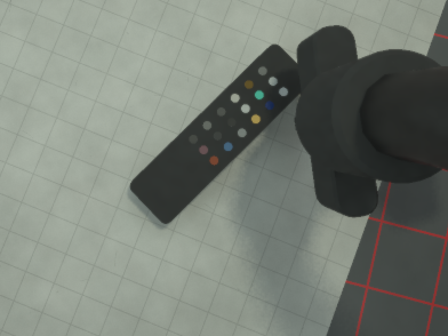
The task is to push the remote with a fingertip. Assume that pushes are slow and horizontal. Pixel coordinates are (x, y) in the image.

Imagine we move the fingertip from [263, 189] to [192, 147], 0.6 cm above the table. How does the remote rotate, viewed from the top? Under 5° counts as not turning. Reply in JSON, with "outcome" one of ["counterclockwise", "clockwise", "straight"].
{"outcome": "clockwise"}
